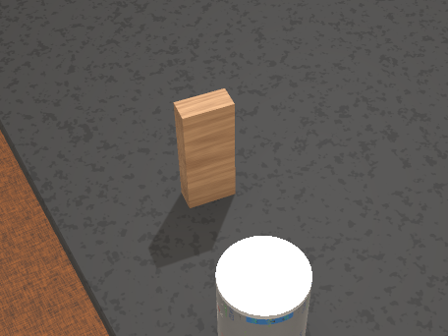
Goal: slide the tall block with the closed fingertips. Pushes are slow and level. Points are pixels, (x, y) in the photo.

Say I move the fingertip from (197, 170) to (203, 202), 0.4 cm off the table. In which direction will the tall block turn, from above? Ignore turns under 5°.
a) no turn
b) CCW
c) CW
b
